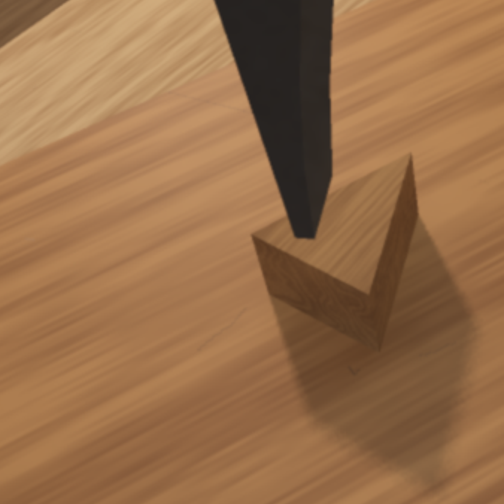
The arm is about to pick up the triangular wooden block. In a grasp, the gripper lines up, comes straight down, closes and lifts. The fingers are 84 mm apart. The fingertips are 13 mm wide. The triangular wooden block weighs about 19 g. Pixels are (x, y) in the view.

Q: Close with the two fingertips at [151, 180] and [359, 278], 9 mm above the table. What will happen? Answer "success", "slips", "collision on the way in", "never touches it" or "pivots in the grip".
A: collision on the way in
